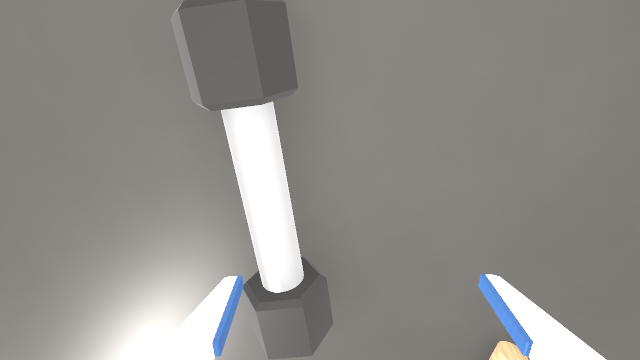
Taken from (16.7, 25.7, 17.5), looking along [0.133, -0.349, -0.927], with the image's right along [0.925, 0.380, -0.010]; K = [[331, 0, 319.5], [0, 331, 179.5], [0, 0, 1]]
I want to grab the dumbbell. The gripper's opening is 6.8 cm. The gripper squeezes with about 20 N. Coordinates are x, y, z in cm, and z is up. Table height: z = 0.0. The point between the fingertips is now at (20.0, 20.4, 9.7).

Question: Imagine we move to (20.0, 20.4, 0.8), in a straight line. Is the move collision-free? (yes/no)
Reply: no

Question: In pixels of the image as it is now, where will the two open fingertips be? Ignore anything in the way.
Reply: (280, 172) and (406, 171)

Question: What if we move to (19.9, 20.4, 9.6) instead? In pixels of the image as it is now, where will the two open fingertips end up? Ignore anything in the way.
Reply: (240, 276) and (473, 275)

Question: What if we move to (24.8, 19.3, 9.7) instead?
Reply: (374, 353) and (588, 352)

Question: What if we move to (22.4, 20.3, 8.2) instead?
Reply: (318, 273) and (517, 271)
